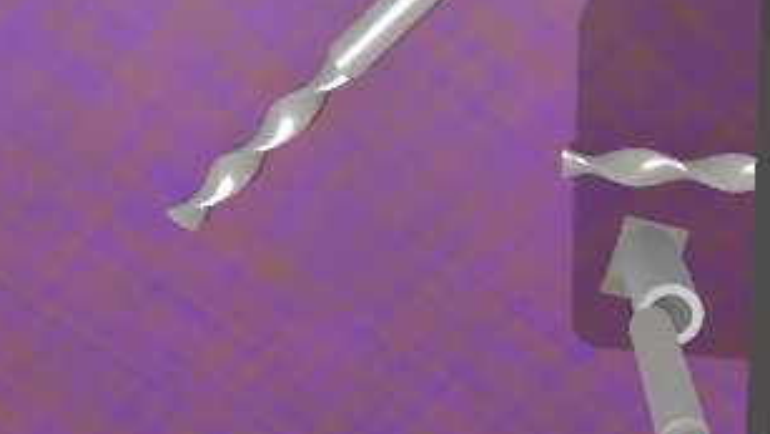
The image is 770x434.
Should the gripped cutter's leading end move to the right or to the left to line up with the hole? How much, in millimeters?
right, 3 mm
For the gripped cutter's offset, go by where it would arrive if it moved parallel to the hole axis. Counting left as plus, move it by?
-3 mm
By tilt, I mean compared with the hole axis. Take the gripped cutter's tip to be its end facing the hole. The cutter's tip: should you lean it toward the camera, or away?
away
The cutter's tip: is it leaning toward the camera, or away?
toward
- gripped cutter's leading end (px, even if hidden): (650, 324)
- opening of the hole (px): (670, 315)
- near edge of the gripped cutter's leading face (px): (645, 309)
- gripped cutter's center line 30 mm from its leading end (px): (678, 420)
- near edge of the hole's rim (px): (663, 295)
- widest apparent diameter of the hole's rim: 45 px
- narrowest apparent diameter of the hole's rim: 41 px
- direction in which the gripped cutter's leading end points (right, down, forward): [-0.02, -0.33, 0.94]
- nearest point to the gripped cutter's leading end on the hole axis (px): (672, 320)
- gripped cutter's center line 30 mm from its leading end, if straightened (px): (676, 412)
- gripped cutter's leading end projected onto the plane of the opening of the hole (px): (648, 318)
